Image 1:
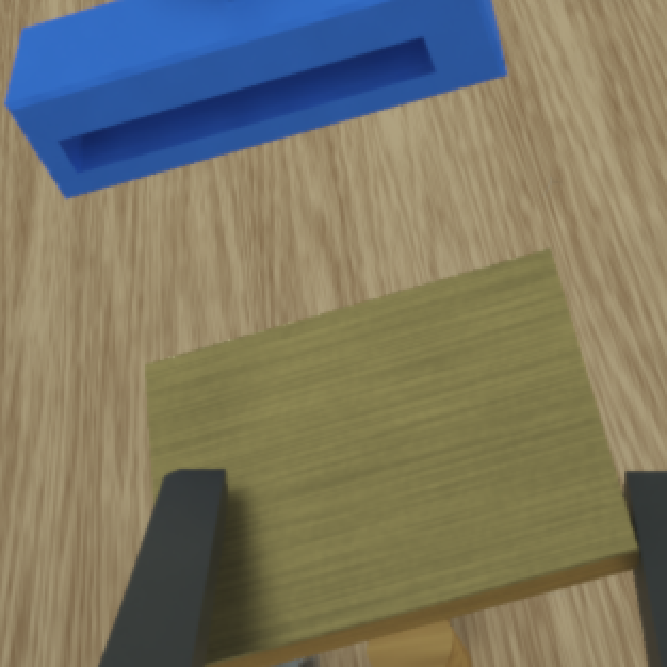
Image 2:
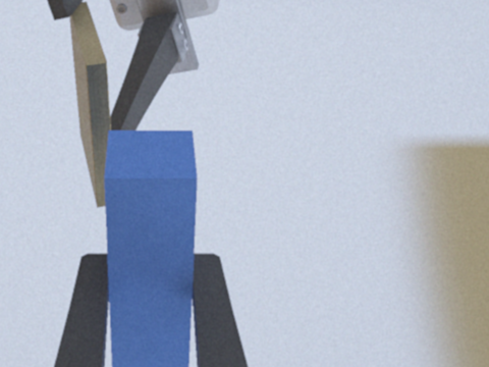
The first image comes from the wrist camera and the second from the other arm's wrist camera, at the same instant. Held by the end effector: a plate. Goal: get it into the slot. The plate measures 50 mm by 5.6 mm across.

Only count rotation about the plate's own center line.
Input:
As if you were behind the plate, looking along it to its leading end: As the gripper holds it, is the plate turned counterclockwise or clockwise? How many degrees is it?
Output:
Counterclockwise, 13.3 deg
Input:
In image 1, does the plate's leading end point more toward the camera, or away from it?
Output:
Away
